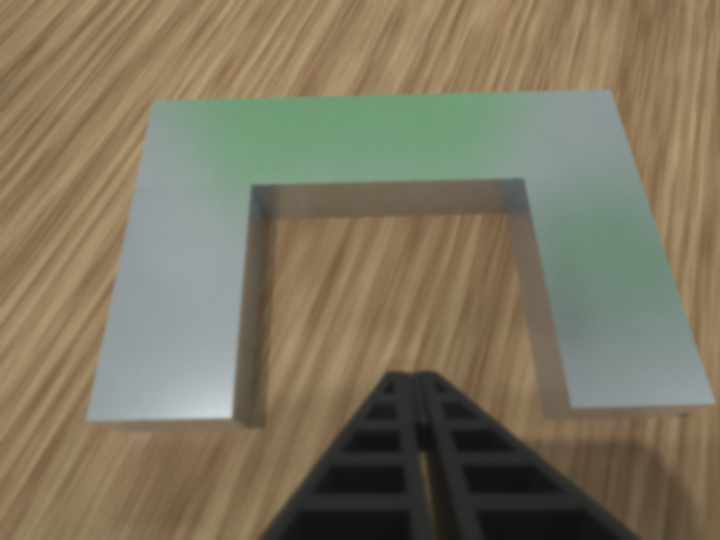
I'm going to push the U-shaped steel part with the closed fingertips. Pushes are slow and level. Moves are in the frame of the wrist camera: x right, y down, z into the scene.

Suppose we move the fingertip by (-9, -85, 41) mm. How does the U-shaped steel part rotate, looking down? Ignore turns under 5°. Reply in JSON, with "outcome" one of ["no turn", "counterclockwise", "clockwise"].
{"outcome": "no turn"}

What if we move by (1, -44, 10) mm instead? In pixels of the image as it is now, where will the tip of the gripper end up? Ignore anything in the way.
(408, 183)

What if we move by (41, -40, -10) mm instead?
(635, 186)

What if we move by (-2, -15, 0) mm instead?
(403, 311)
